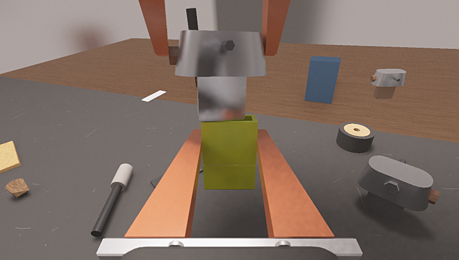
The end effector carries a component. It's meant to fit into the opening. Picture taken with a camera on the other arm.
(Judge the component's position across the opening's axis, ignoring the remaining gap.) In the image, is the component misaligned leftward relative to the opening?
Yes
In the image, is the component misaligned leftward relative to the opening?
Yes
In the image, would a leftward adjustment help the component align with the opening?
No
